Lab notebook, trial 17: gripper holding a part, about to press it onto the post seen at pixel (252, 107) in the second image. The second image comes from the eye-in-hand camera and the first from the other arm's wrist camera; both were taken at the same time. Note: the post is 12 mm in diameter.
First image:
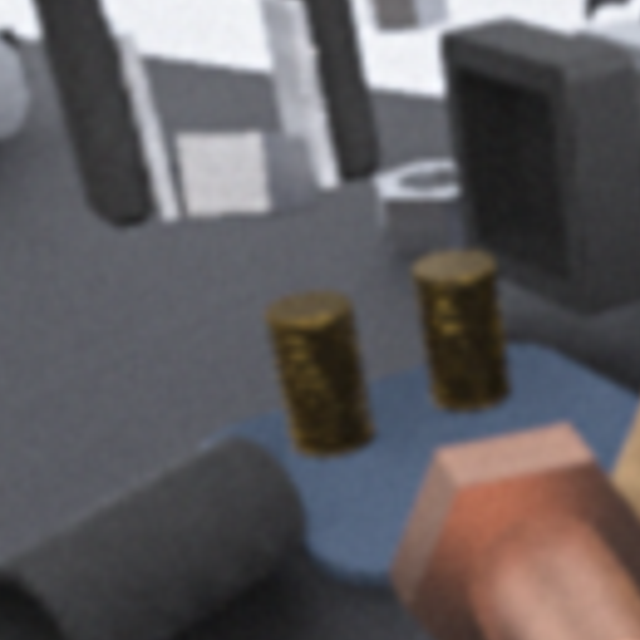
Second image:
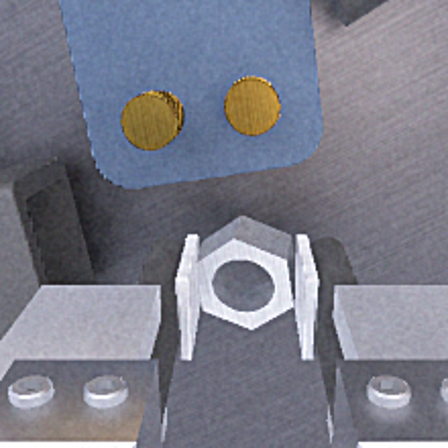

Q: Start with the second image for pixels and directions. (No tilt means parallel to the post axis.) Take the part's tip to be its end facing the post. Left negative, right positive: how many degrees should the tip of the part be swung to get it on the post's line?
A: -8.8°

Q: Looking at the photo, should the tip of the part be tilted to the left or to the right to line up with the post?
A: To the left.

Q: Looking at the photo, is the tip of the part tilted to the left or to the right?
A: To the right.

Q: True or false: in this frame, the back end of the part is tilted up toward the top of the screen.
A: False

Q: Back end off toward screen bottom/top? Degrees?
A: Toward screen bottom, 15.1°

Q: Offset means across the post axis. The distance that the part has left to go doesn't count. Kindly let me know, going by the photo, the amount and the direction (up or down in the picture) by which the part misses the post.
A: Down, 31.6 mm
